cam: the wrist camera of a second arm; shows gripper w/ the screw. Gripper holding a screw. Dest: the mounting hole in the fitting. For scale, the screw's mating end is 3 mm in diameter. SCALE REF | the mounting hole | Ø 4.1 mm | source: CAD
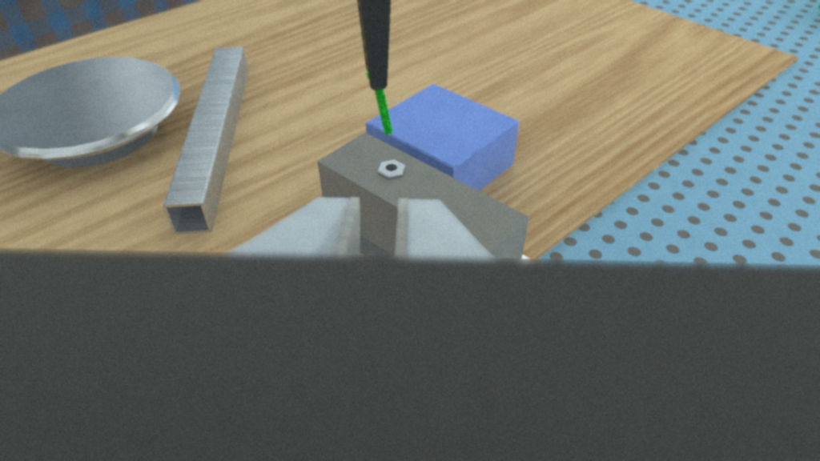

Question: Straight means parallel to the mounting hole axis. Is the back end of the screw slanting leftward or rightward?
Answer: It slants leftward.

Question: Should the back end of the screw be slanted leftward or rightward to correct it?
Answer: It should be slanted rightward.

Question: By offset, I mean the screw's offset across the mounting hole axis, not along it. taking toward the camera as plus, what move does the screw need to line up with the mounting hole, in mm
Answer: -1.1 mm

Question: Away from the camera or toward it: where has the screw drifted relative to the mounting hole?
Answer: Toward it

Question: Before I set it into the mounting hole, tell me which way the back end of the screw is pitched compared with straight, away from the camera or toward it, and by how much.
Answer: Away from the camera by 4°

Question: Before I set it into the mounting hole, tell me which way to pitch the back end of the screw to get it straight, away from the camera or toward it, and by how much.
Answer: Toward the camera by 4°

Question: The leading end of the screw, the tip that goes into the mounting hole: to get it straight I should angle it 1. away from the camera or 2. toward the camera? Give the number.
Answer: 1
